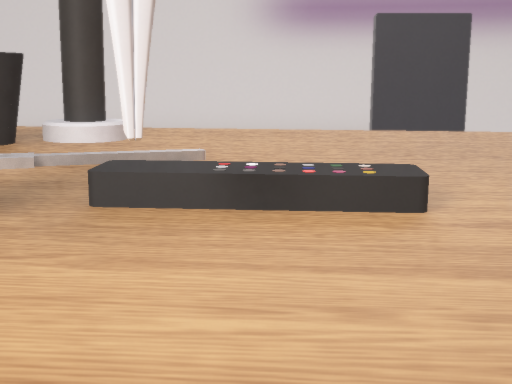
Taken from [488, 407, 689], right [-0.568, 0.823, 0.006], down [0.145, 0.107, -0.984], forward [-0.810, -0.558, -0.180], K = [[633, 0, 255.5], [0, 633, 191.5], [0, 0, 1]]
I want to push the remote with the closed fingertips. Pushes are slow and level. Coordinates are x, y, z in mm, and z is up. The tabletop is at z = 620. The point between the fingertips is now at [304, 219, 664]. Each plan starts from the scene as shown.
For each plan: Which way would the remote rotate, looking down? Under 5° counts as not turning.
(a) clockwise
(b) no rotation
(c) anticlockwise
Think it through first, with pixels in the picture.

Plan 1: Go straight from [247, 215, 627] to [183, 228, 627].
Center of mass: [257, 184]
Path: [212, 204] to [302, 188]
Looking along the push, its line passes 14 mm right of the center of mass.
Pushing on the right turns it counterclockwise.
Answer: c

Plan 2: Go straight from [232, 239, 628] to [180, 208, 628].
Center of mass: [257, 184]
Path: [270, 202] to [274, 182]
Looking along the push, its line passes 9 mm right of the center of mass.
Pushing on the right turns it counterclockwise.
Answer: c

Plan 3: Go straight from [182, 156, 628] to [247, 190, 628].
Center of mass: [257, 184]
Path: [204, 173] to [174, 194]
Looking along the push, its line passes 39 mm right of the center of mass.
Pushing on the right turns it counterclockwise.
Answer: c

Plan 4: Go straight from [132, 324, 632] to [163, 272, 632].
Center of mass: [257, 184]
Path: [501, 184] to [390, 182]
The line of the push goes through the center of mass.
That leaves almost no lever to turn it.
Answer: b
